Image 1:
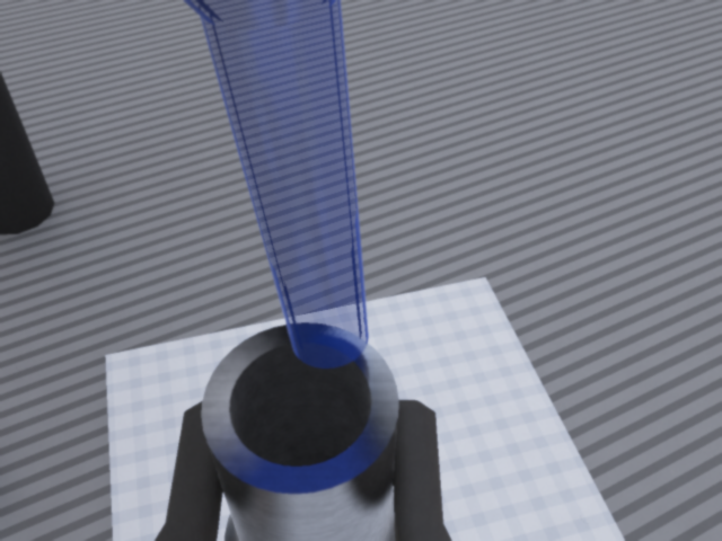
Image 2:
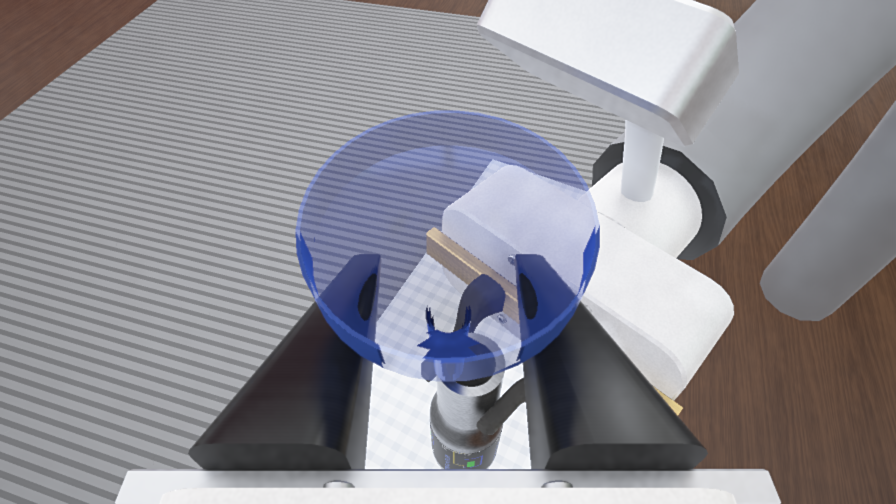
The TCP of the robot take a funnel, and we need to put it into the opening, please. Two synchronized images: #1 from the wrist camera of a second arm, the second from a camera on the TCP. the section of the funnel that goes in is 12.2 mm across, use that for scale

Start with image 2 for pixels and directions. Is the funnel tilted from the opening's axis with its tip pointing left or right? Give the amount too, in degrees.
Left, 0.2 deg
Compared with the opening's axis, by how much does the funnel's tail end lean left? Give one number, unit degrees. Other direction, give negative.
-0.2
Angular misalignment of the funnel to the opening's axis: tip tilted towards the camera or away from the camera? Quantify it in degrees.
Away, 7.8 deg
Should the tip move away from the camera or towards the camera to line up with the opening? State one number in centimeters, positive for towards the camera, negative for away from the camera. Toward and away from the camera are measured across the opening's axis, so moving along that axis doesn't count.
-0.32
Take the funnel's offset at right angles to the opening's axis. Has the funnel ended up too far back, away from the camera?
No
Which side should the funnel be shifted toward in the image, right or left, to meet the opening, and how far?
Right, 7.4 mm
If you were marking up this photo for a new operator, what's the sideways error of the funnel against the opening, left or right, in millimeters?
Left, 7.4 mm
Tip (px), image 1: (330, 338)
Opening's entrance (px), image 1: (300, 400)
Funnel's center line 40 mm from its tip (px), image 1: (276, 39)
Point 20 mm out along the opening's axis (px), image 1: (288, 297)
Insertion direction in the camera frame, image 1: [0.00, 0.66, 0.75]
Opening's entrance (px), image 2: (470, 363)
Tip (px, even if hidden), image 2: (448, 367)
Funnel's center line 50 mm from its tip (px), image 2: (448, 303)
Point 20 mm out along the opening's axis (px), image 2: (473, 334)
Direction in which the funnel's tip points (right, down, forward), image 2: [0.00, 0.52, 0.86]
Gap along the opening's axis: 0.29 cm
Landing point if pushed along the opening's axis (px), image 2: (448, 370)
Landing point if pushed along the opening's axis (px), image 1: (331, 351)
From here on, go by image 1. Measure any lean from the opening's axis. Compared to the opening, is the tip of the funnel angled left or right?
Right.
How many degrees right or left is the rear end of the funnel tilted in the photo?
4.6° left.
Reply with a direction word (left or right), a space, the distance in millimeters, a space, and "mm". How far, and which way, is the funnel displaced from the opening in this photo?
right 4.3 mm
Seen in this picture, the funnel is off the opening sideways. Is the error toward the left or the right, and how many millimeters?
Toward the right, 4.3 mm
